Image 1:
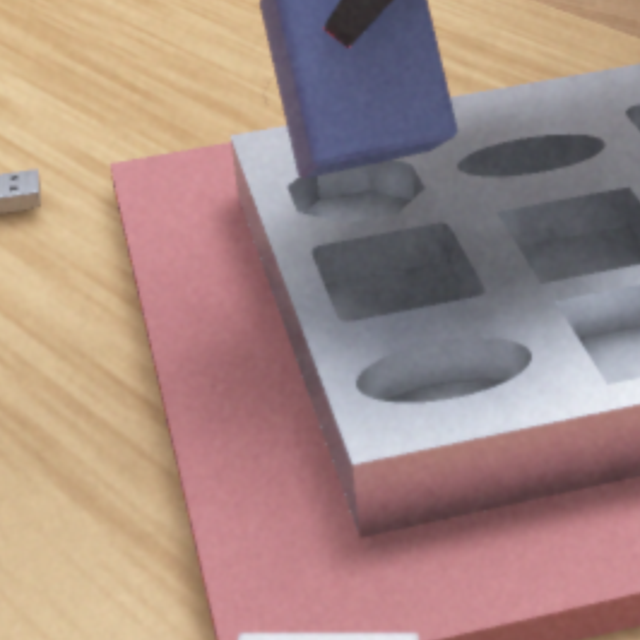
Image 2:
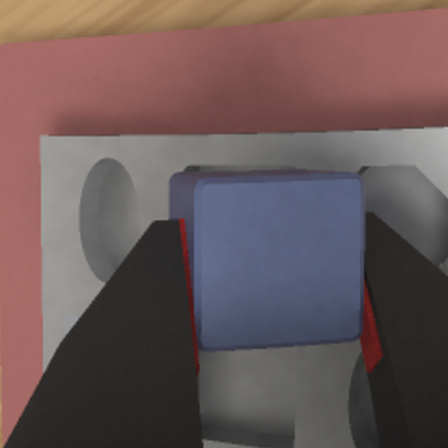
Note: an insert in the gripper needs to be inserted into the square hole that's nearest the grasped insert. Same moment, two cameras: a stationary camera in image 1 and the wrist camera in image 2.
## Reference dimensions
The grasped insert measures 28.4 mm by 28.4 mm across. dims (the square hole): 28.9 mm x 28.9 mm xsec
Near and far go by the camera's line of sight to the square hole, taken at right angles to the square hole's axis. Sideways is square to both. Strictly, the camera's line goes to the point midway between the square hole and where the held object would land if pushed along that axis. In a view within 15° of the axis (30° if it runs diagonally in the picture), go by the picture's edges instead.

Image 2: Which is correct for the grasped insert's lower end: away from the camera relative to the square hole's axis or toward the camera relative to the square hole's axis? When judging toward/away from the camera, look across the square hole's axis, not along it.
toward
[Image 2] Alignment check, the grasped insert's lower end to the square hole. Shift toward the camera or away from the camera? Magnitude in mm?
7.6 mm away
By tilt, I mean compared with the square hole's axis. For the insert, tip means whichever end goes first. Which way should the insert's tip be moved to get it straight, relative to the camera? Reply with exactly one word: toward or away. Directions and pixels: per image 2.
toward
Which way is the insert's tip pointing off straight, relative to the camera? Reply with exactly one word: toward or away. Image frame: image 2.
away
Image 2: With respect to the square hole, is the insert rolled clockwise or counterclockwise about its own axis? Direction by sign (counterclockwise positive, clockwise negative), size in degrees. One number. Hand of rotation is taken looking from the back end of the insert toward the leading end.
0
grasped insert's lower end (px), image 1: (376,158)
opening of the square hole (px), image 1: (396,270)
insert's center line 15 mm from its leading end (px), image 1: (359,83)
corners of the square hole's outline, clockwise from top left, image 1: (308,247), (447,221), (488,294), (340,323)
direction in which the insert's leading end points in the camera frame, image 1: [0.22, 0.97, -0.09]
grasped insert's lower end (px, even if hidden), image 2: (237,239)
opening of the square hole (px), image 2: (239,227)
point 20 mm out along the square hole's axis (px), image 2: (203,239)
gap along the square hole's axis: 20.8 mm
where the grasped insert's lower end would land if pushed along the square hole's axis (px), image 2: (272,226)
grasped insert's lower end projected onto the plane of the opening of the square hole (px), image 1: (384,250)
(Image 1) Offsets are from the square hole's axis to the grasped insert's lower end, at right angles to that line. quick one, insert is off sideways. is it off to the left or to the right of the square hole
to the left
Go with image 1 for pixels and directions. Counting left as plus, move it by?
-2.0 mm
